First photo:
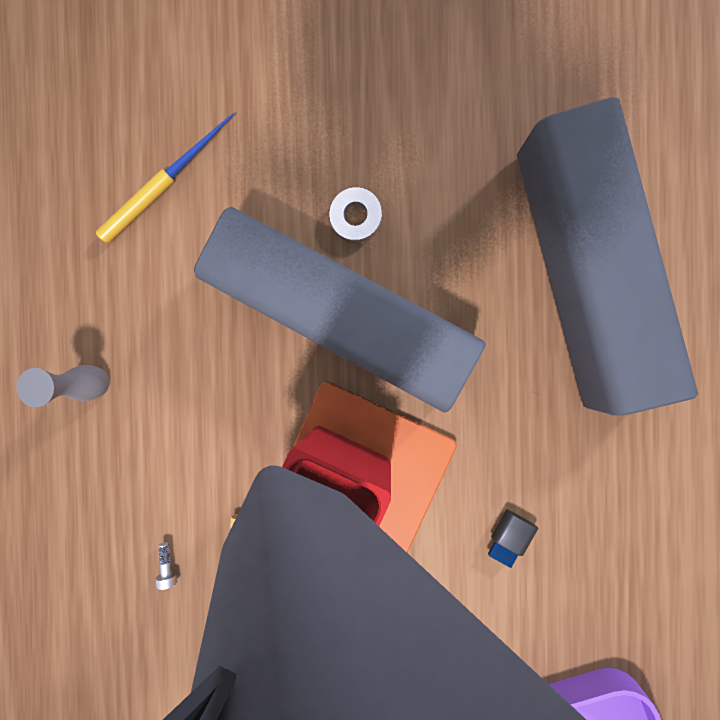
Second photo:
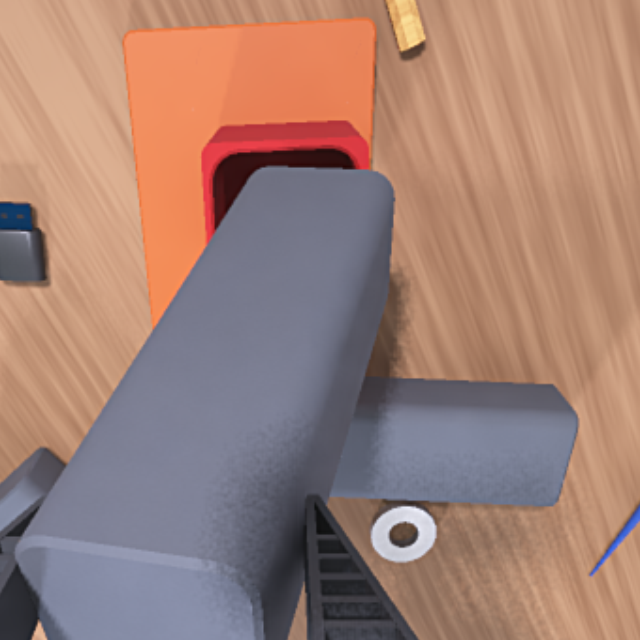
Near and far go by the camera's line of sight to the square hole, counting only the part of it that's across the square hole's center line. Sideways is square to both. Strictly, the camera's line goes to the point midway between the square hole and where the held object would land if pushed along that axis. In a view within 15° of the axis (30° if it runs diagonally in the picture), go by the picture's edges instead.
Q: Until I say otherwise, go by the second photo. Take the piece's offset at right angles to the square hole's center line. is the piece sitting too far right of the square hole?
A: yes
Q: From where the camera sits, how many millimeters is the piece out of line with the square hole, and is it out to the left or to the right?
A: 10 mm, to the right
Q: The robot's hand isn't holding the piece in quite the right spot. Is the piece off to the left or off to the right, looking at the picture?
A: It's off to the right.
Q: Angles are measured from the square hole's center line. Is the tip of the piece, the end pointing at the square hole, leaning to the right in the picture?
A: Yes
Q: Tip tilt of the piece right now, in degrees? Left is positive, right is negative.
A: -12.9°
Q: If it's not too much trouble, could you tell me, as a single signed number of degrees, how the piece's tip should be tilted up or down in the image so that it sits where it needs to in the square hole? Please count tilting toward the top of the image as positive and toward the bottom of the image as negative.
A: -14.3°
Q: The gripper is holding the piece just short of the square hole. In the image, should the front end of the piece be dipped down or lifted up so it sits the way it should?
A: down
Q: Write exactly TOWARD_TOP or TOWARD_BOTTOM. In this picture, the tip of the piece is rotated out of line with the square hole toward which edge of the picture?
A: TOWARD_TOP
